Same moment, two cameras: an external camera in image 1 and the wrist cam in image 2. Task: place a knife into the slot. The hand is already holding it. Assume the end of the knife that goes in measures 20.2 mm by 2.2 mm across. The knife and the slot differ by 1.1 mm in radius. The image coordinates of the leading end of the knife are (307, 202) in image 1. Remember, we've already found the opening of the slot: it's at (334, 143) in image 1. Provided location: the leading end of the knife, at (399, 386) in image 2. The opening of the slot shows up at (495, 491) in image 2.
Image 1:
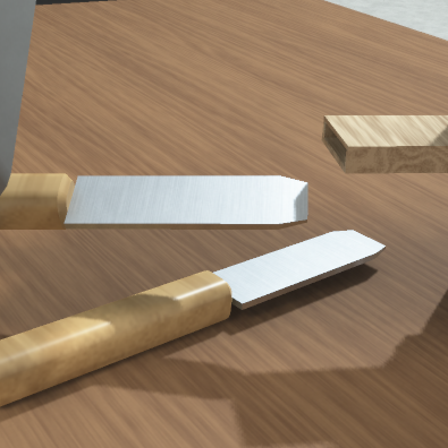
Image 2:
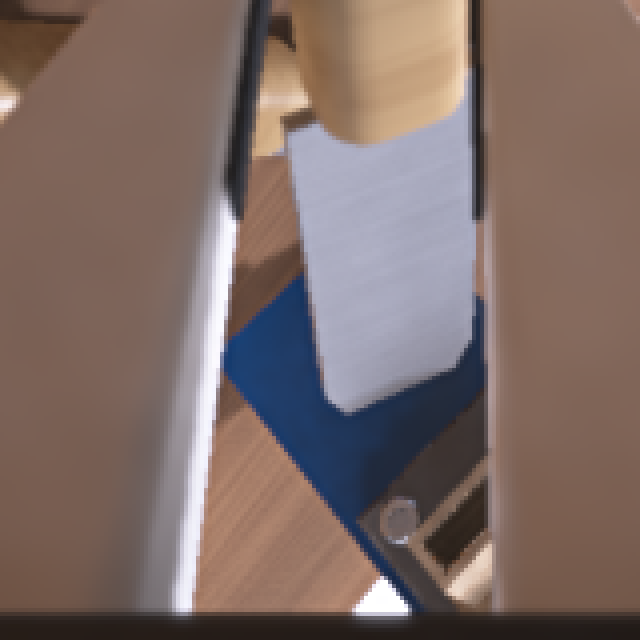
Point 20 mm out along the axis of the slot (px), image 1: (262, 143)
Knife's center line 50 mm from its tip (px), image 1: (130, 201)
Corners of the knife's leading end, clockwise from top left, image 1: (307, 182), (307, 185), (307, 222), (307, 219)
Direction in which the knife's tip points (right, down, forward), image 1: [1.00, 0.00, -0.07]
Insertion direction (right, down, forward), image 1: [0.98, -0.02, 0.18]
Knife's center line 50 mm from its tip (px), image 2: (388, 183)
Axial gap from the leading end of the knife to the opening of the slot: 6.1 mm
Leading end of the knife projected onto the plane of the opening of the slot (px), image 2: (406, 395)
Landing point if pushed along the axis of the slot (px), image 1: (328, 201)

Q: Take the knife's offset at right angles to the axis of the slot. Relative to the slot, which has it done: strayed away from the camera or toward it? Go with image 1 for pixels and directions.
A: away

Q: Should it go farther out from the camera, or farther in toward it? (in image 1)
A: Farther in toward the camera, 5.7 mm.

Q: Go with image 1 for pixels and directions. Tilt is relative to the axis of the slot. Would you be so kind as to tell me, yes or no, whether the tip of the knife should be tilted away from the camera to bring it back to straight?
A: Yes

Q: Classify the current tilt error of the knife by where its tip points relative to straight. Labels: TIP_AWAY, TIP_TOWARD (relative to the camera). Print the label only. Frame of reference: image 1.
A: TIP_TOWARD

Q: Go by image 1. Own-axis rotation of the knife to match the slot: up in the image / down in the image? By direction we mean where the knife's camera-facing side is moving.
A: Up

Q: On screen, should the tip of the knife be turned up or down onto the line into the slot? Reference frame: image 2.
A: up

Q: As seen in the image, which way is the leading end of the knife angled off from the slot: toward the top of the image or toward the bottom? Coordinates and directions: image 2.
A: bottom
